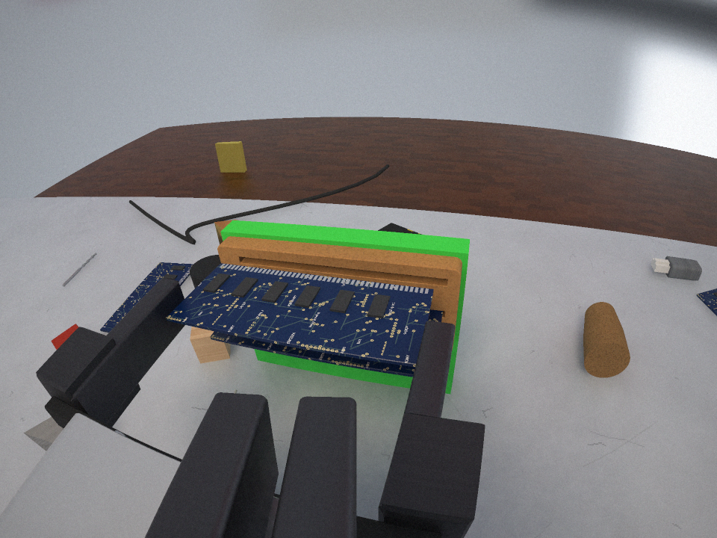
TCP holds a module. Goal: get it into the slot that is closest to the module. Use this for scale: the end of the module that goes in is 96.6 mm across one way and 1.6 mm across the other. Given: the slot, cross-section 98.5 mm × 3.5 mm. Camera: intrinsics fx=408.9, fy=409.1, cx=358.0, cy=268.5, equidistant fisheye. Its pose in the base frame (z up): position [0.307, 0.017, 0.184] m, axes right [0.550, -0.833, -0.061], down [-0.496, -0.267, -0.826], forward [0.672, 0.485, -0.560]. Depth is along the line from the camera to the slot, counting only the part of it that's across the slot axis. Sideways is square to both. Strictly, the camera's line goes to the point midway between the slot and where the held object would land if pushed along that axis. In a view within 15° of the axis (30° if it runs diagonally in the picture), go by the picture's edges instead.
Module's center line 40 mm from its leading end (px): [279, 335]
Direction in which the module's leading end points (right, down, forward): [0.26, -0.50, 0.83]
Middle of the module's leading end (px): [318, 276]
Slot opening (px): [334, 270]
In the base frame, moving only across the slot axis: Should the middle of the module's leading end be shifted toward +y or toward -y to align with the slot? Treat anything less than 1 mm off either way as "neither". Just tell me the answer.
-y
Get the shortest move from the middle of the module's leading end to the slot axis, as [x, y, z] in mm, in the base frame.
[1.2, -3.6, -3.1]
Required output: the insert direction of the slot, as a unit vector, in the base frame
[0.95, 0.30, 0.00]
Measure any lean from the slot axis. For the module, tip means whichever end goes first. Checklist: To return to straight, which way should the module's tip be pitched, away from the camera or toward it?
The tip should be pitched 4° toward the camera.
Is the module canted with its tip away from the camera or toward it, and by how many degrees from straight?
Tip away from the camera, 4°
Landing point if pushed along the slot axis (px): [326, 263]
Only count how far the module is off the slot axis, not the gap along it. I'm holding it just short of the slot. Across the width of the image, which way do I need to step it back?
To the right.
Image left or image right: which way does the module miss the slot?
Image left
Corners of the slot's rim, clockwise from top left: [240, 257], [445, 279], [445, 286], [241, 263]
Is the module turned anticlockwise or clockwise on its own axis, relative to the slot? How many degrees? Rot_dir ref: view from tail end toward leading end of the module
Clockwise, 1 degree
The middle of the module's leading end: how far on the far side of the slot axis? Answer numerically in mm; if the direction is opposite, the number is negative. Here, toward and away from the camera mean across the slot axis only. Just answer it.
-0.7
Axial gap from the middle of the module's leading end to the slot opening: 9.8 mm
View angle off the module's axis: 38 degrees
